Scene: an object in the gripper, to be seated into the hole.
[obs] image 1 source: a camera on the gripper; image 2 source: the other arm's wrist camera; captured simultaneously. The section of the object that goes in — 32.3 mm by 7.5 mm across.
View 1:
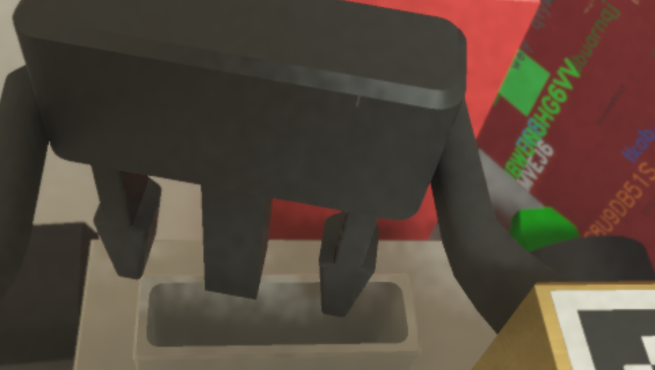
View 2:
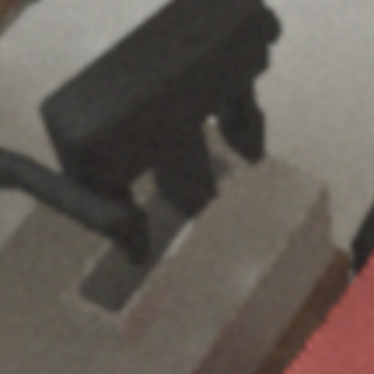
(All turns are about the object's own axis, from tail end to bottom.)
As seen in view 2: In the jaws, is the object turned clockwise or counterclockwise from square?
Clockwise
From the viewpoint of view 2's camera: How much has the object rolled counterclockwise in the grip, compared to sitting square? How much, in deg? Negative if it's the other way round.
-12
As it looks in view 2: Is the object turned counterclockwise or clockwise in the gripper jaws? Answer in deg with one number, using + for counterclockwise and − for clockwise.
-12
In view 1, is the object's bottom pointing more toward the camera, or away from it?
Away
